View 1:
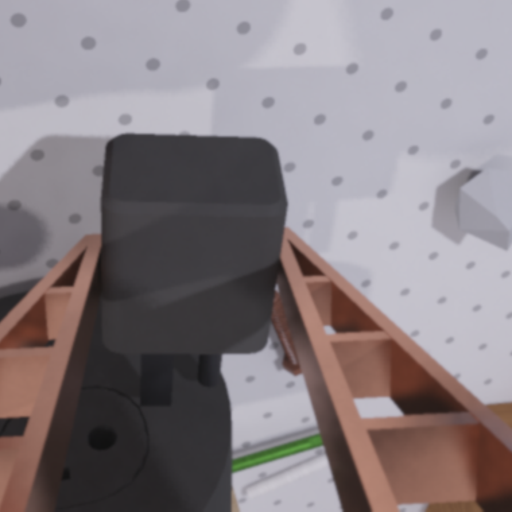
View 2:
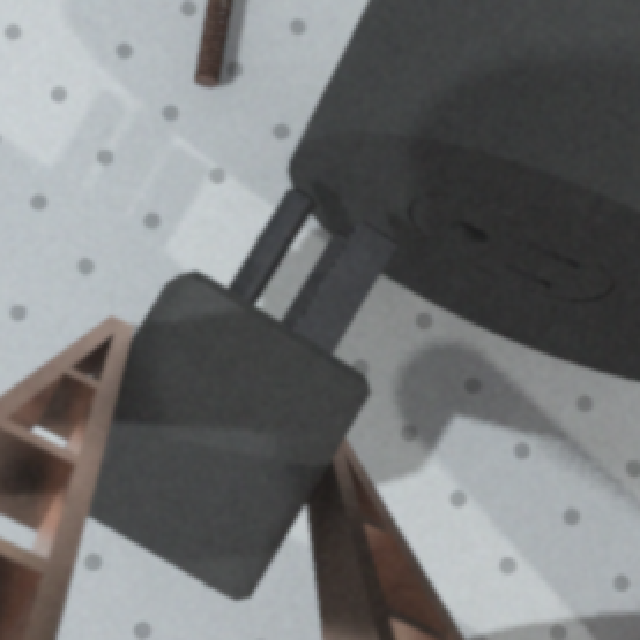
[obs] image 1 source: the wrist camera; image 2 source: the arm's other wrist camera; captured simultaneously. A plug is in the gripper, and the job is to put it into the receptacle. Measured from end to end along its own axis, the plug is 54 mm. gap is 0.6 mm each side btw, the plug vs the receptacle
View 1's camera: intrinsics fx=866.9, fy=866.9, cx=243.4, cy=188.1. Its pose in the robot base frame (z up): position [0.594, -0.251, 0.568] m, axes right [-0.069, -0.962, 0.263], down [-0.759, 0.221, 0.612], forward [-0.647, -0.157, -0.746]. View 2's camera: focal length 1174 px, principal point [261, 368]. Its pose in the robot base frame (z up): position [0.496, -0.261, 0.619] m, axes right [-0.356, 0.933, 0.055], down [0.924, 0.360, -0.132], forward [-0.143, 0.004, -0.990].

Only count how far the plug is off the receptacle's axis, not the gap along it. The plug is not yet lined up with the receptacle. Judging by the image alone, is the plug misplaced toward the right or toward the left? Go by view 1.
Toward the right
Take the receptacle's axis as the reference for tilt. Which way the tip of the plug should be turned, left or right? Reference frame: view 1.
It should be turned to the right.
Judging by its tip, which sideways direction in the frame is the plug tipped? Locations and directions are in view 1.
Left
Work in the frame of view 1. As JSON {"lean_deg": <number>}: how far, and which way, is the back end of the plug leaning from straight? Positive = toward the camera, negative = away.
{"lean_deg": -2}
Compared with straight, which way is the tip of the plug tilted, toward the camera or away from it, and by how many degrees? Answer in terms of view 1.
Toward the camera, 2°
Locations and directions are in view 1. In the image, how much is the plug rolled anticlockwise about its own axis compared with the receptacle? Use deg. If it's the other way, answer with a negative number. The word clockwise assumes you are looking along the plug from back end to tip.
-11
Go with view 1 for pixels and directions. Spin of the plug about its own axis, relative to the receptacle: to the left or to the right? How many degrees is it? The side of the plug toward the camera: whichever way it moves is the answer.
left, 11°
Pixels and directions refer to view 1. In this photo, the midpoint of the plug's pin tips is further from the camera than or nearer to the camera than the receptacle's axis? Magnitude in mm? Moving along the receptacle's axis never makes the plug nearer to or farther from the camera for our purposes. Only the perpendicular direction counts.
further, 8.1 mm
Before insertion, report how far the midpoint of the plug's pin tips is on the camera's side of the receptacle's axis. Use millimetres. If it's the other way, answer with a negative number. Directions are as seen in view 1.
-8.1
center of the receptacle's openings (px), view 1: [73, 444]
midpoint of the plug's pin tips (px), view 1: [180, 379]
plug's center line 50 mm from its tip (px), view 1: [193, 186]
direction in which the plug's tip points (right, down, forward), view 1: [-0.09, 0.80, 0.59]
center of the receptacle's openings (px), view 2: [507, 250]
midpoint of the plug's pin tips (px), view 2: [336, 217]
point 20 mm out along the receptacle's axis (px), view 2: [449, 377]
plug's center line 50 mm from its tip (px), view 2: [156, 516]
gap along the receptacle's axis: 4.4 mm
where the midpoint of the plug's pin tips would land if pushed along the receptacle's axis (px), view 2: [349, 190]
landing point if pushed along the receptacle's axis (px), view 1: [181, 393]
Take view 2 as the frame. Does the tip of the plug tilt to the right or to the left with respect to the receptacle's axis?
right
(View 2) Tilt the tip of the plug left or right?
Left
